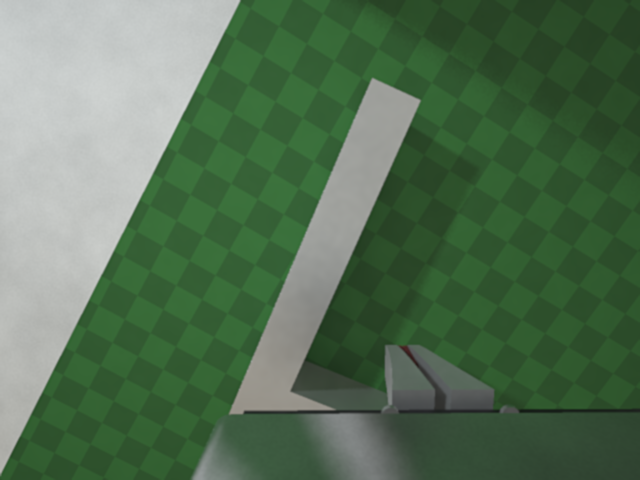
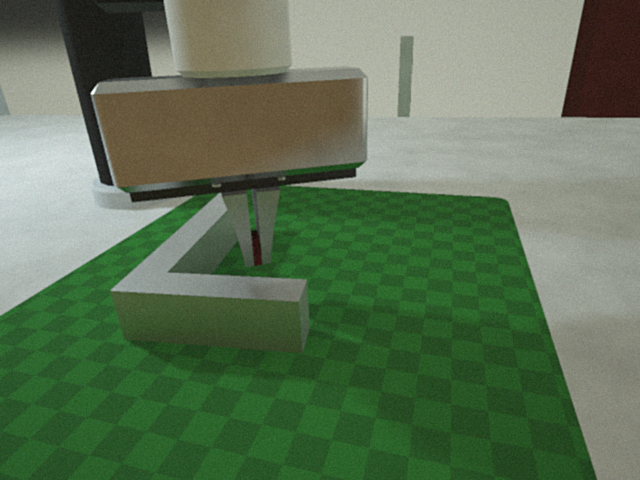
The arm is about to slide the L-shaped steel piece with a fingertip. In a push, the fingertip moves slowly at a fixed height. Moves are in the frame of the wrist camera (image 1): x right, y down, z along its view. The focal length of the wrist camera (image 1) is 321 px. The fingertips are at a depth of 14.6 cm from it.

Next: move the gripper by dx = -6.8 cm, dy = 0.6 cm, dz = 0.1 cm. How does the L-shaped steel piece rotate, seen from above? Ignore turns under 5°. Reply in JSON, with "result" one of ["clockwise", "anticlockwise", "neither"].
{"result": "clockwise"}

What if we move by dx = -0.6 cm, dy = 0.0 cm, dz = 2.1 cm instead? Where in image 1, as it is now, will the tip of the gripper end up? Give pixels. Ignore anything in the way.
(379, 344)
